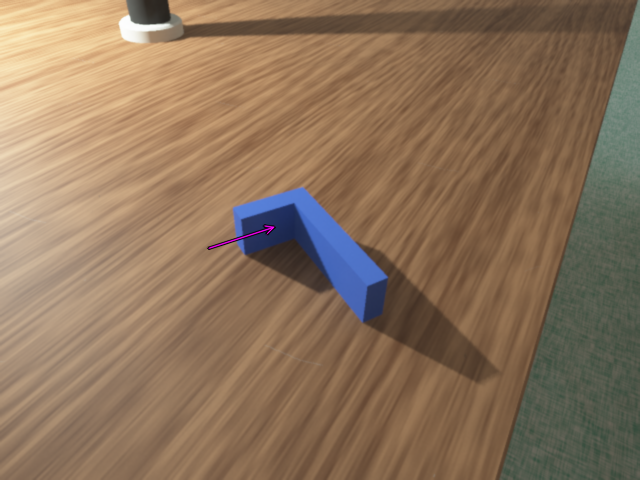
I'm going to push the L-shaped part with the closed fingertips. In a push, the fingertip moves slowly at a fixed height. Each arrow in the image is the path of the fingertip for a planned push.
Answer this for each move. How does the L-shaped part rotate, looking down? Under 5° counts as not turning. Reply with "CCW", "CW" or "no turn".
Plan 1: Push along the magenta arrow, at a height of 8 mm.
CW
